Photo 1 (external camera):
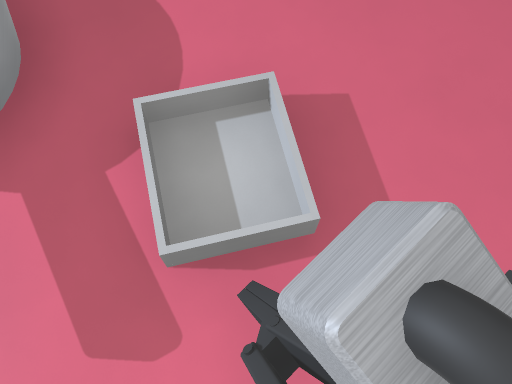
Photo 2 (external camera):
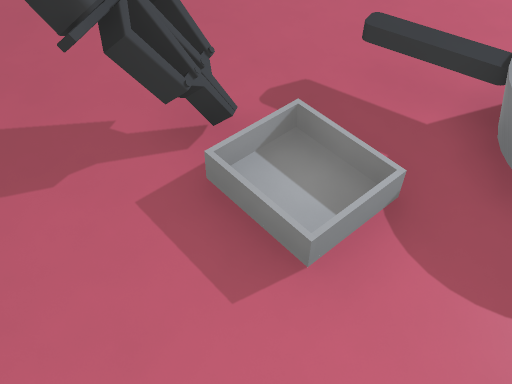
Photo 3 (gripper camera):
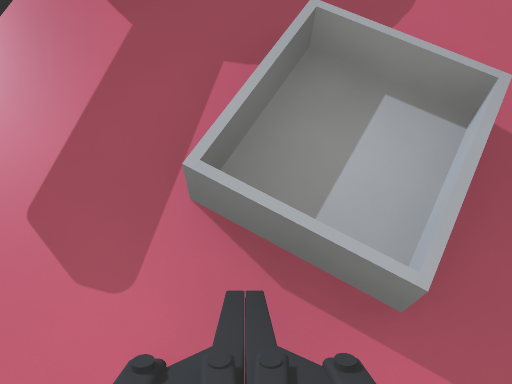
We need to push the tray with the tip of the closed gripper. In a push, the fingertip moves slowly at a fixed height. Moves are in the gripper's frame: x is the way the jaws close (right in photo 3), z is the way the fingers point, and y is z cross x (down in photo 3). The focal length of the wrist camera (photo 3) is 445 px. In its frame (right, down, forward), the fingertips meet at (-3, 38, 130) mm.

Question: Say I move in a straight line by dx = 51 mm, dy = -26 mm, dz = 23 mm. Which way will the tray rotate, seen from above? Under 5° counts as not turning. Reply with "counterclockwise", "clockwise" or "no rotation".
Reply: counterclockwise

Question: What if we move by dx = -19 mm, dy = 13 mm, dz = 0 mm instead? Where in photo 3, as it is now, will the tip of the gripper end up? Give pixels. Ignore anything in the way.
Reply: (180, 361)

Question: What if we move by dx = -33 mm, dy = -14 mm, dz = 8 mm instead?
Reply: (135, 265)

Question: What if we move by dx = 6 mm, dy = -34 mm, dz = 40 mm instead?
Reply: (260, 179)
